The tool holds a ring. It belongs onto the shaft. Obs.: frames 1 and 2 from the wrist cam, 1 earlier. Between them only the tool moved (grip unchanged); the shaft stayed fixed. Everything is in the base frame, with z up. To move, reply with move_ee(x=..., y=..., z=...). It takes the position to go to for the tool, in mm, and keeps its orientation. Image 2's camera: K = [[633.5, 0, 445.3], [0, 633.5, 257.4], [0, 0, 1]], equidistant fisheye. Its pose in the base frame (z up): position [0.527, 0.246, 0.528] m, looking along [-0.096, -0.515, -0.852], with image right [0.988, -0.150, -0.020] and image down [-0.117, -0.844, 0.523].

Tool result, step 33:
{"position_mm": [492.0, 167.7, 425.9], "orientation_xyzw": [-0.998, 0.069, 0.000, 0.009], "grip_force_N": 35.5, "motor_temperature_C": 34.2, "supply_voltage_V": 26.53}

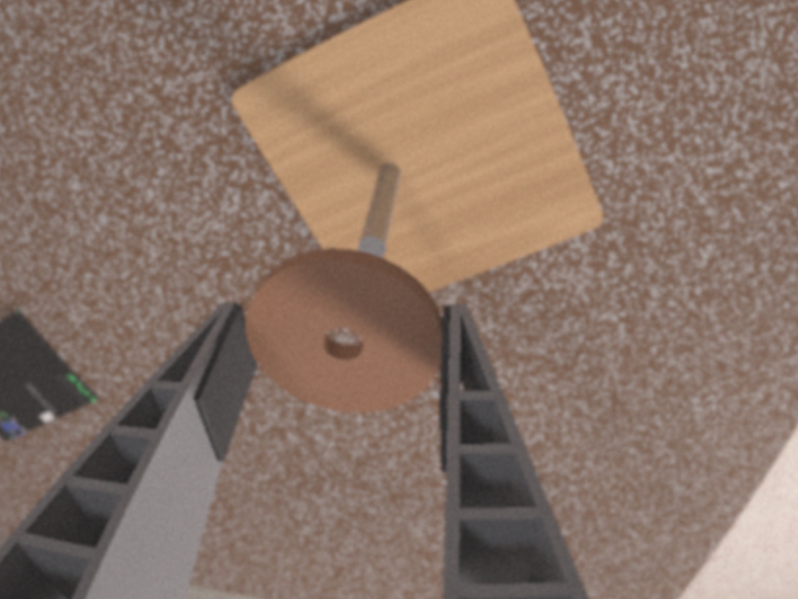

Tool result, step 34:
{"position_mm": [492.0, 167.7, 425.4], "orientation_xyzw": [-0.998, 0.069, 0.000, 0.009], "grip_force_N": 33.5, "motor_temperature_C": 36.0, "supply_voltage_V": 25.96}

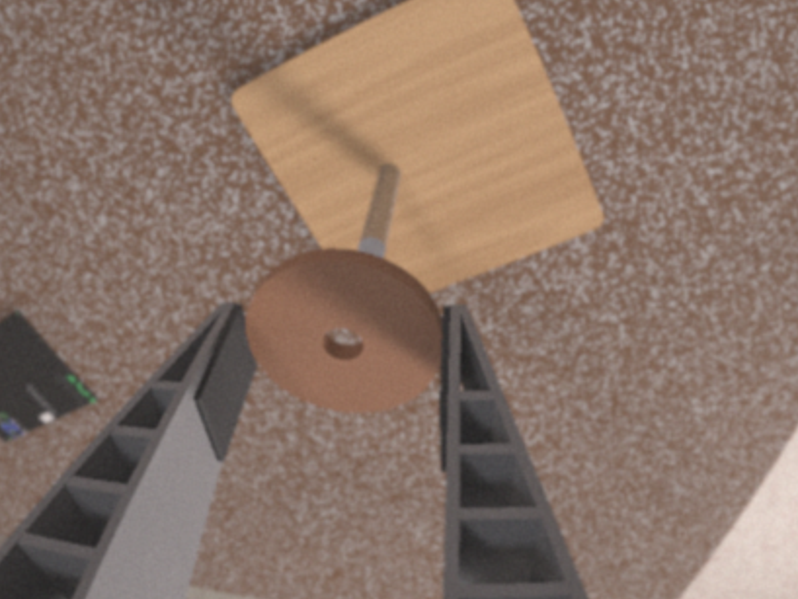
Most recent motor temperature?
36.0 C

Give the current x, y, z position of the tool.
[492.0, 167.7, 425.4]

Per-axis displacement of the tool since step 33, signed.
[0.0, 0.0, -0.5]

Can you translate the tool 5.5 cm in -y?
move_ee(x=492.0, y=112.7, z=425.4)

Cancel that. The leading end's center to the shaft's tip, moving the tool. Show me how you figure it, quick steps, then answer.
Now at [492.0, 167.7, 425.4]
Move by [0.5, -2.6, -37.6]
x: 492.0 + 0.5 = 492.5
y: 167.7 - 2.6 = 165.1
z: 425.4 - 37.6 = 387.8
=> move_ee(x=492.5, y=165.1, z=387.8)
